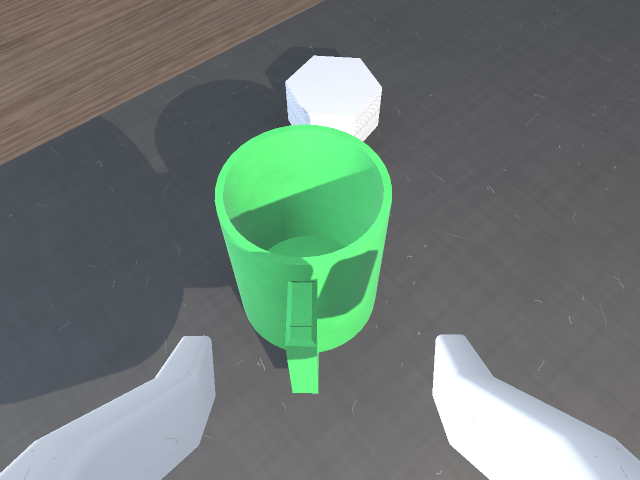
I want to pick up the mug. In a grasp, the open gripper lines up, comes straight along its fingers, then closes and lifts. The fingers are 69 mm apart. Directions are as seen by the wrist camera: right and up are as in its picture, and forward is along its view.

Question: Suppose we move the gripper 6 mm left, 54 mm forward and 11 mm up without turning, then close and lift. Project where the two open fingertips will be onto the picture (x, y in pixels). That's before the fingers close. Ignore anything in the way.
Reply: [223, 310] and [391, 309]

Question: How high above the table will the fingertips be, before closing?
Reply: 70 mm

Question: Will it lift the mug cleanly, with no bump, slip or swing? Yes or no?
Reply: Yes

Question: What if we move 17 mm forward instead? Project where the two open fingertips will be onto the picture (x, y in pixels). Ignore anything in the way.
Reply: [223, 357] and [423, 356]

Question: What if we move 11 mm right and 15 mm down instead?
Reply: [249, 415] and [470, 414]
